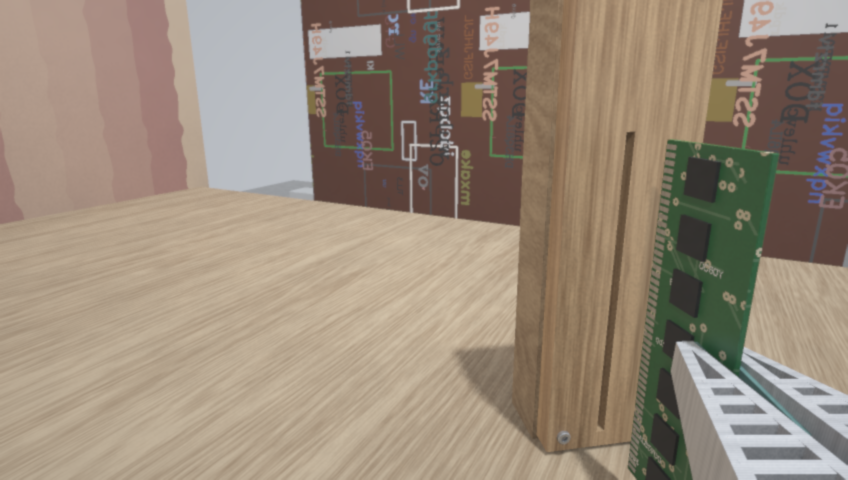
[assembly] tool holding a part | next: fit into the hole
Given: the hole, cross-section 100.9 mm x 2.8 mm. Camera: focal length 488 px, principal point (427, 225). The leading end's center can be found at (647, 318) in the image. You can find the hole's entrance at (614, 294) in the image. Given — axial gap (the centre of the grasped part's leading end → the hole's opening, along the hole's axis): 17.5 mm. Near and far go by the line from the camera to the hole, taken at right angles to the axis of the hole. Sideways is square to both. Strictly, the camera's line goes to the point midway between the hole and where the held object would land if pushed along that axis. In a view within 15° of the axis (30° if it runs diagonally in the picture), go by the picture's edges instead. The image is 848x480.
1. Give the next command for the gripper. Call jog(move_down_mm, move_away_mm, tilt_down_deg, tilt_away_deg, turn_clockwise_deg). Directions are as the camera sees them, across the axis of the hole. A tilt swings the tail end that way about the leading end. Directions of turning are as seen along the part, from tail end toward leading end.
jog(0.0, 0.0, 0, 0, 0)
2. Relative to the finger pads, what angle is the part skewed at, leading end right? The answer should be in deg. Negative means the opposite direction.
-10
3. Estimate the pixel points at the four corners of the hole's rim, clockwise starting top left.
(626, 137), (634, 137), (604, 426), (597, 427)
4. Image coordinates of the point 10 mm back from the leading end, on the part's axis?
(670, 335)
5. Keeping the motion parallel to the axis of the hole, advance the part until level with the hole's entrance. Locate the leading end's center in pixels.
(614, 294)
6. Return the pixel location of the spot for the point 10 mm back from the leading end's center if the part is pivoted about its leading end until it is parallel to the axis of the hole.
(670, 335)
